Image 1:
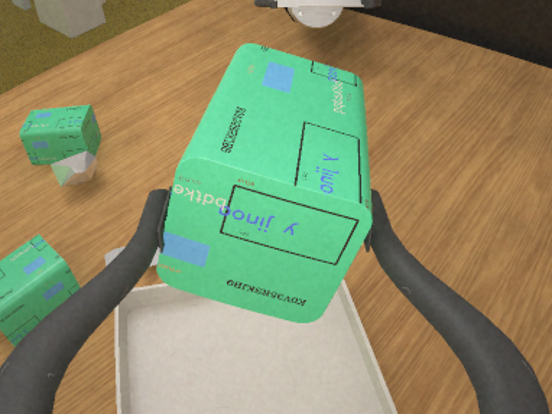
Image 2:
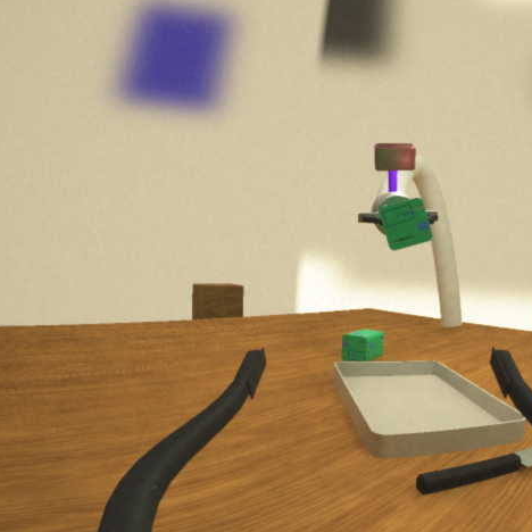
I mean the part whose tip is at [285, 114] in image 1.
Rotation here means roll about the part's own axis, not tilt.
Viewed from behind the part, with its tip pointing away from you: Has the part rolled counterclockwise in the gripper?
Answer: no
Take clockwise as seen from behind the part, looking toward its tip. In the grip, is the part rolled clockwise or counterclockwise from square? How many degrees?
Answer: 15° clockwise
